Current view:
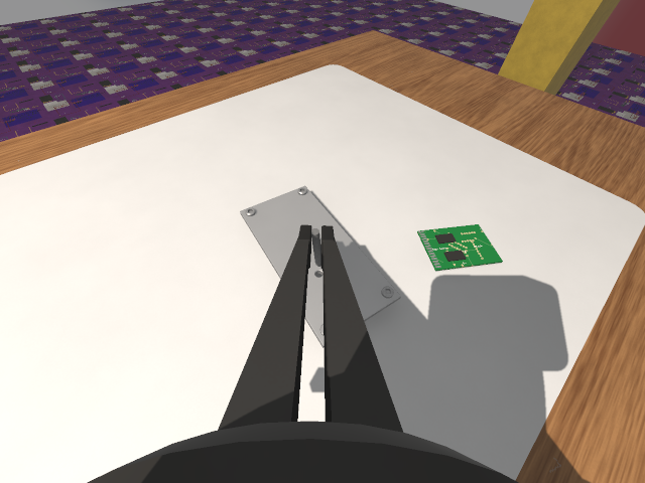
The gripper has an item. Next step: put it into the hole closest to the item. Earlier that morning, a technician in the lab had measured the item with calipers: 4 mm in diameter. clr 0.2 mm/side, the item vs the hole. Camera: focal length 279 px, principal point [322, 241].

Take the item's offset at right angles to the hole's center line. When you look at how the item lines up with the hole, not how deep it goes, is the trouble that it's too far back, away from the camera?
Yes

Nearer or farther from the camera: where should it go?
nearer

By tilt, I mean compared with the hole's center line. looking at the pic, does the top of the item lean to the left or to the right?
left

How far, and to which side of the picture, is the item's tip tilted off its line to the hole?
5° to the right
